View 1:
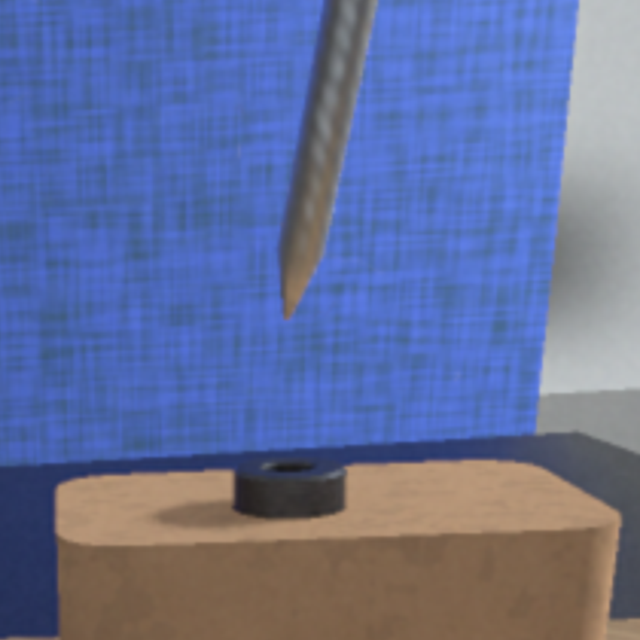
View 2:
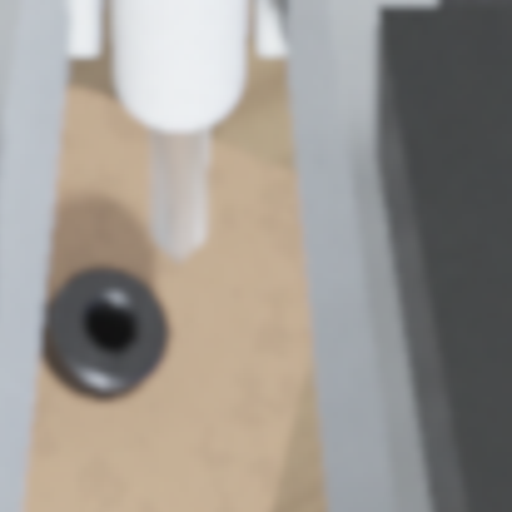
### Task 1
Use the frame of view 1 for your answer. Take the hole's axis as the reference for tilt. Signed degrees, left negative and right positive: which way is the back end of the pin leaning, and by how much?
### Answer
+9.1°
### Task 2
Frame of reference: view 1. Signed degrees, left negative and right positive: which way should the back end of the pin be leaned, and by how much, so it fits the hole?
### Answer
-9.1°
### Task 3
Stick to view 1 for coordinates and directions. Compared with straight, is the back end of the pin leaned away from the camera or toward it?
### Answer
Toward the camera
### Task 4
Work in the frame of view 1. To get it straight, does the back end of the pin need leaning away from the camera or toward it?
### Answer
Away from the camera
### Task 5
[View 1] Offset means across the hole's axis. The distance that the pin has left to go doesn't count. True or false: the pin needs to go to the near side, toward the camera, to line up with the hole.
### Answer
True
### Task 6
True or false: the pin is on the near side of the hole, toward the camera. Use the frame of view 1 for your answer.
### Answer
False
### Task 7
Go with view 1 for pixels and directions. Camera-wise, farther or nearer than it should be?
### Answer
Farther
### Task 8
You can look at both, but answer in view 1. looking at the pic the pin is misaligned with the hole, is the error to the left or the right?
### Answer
to the left
